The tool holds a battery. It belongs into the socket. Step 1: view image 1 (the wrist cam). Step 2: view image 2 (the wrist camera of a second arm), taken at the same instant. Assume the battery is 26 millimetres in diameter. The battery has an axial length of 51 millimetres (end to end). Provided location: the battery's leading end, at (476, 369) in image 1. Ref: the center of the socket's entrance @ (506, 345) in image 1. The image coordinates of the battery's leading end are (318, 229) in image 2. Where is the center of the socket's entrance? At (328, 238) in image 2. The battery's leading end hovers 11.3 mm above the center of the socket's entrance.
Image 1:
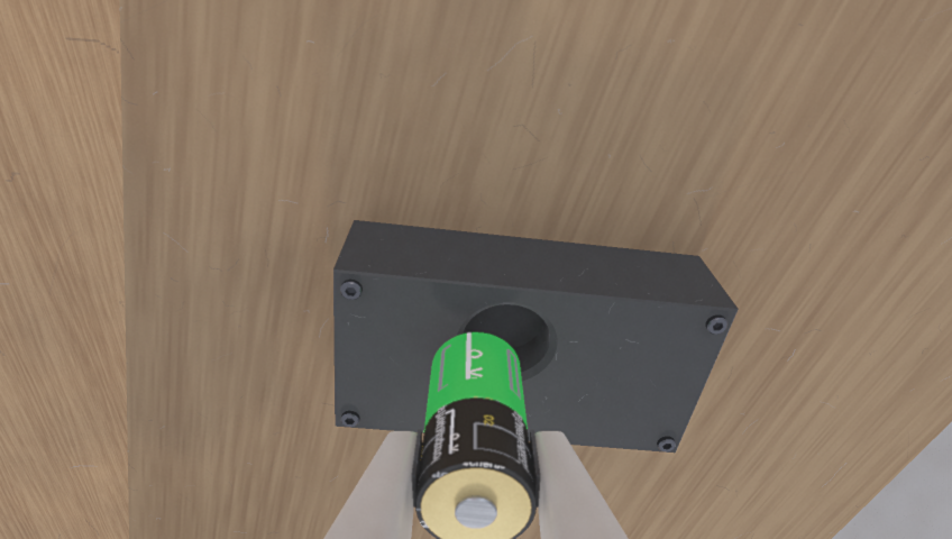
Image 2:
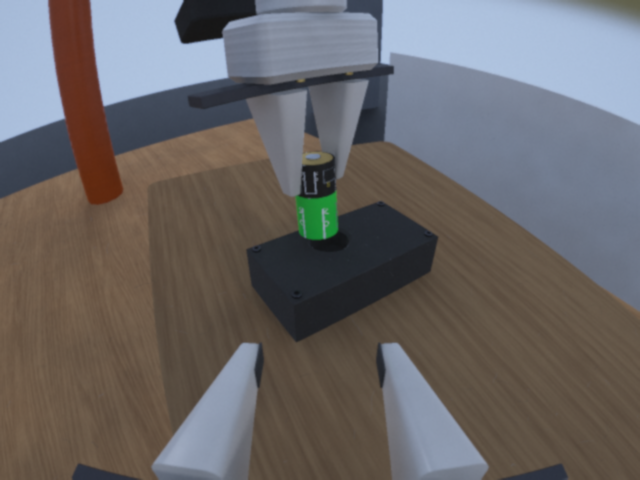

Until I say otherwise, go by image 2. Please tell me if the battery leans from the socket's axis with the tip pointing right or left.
right
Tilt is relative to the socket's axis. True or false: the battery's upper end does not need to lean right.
false
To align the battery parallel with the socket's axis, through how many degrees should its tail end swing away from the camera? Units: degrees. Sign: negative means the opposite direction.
-3
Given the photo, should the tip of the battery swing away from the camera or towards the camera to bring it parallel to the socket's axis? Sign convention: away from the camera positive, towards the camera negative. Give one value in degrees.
3
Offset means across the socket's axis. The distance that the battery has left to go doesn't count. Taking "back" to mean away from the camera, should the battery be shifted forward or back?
back
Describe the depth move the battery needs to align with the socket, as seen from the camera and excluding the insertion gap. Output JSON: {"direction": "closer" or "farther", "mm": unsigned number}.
{"direction": "farther", "mm": 6.4}
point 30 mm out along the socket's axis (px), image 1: (512, 415)
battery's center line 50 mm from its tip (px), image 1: (476, 509)
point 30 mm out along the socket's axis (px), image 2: (329, 200)
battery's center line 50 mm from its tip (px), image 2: (313, 158)
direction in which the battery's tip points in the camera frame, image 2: [0.06, 0.85, 0.53]
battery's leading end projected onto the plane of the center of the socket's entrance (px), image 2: (318, 243)
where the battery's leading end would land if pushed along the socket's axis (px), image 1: (475, 345)
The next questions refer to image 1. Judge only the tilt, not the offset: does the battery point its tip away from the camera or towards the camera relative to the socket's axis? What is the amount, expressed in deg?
away, 5°
